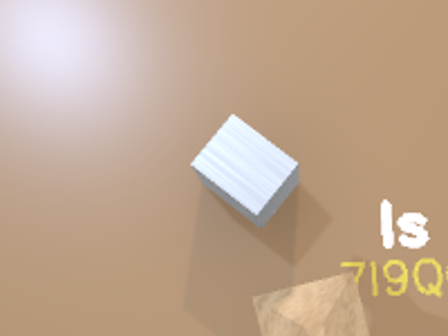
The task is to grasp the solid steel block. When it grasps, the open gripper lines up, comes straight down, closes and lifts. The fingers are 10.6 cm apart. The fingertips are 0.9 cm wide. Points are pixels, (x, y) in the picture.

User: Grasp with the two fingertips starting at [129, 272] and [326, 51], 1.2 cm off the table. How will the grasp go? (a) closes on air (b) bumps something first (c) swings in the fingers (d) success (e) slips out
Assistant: d
